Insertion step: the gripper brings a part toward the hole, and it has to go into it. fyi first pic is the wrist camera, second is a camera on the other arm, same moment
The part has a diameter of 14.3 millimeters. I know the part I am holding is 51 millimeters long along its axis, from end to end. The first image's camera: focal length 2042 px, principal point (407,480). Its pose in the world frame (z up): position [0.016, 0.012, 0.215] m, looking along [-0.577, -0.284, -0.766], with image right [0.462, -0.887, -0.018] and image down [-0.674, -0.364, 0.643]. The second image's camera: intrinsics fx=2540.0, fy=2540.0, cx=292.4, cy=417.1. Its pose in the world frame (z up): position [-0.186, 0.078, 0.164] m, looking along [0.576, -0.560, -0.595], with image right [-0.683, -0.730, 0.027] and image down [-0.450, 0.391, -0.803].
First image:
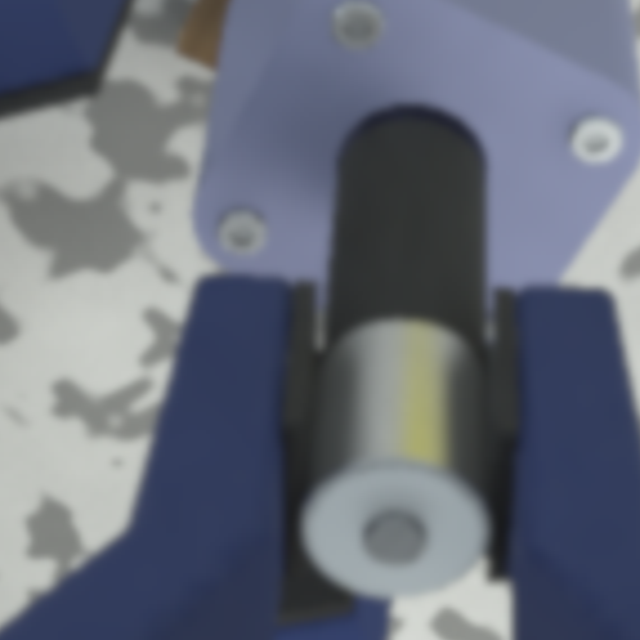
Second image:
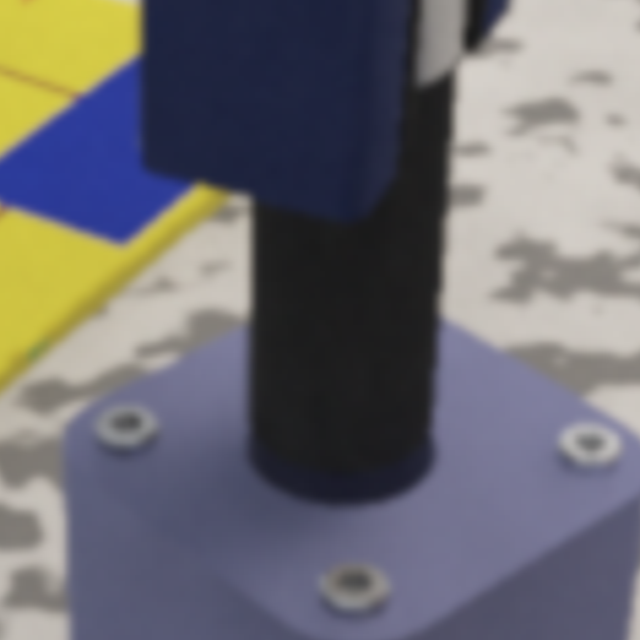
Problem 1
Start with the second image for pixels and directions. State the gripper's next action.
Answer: It's lined up and straight, so slide it straight in.
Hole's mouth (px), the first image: (412,170)
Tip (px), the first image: (411,183)
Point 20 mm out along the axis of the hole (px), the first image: (408,289)
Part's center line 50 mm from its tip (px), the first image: (395,533)
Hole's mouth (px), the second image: (341,447)
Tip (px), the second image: (340,419)
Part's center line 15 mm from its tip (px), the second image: (347,254)
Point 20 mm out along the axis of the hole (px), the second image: (351,226)
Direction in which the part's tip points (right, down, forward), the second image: [-0.02, 0.80, 0.60]
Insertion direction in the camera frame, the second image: [-0.03, 0.80, 0.59]
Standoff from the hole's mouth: 2.6 mm
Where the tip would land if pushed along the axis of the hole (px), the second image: (338,447)
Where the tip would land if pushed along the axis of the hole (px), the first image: (411,168)
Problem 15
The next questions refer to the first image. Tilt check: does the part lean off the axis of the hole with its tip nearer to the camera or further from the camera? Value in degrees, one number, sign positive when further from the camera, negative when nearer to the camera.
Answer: 0
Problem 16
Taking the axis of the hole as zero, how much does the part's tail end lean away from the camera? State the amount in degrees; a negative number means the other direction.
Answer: 0
